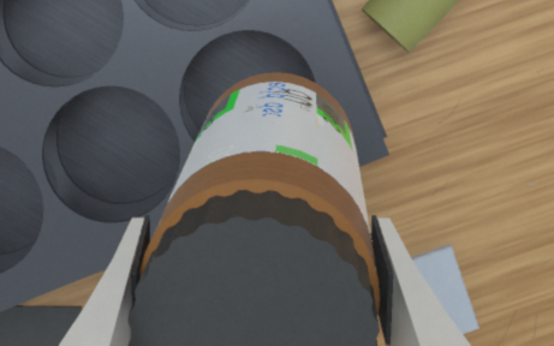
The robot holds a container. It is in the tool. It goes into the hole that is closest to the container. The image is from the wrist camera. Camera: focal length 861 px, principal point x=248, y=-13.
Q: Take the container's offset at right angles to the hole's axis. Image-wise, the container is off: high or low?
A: Low
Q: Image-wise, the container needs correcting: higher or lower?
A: Higher
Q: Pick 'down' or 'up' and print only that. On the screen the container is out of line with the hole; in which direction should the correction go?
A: up
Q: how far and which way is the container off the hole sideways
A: 7.8 mm right
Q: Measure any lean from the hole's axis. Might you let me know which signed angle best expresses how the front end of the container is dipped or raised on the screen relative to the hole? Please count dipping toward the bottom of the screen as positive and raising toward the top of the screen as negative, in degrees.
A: -4°
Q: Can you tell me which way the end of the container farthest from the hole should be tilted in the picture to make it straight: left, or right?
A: Right
